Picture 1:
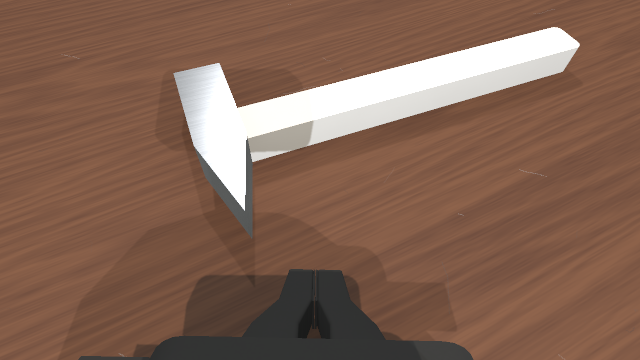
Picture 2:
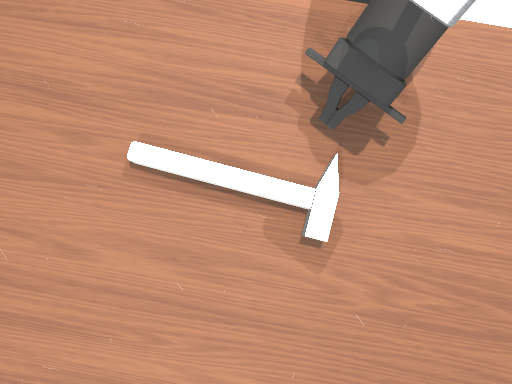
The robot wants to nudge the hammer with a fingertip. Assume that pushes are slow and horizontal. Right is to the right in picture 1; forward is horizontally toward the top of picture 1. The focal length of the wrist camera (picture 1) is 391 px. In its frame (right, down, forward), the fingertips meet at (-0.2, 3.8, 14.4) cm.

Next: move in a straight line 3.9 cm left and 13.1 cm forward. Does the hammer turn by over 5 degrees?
Yes.

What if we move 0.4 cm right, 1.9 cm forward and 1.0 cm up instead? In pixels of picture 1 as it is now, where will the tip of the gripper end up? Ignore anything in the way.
(325, 223)
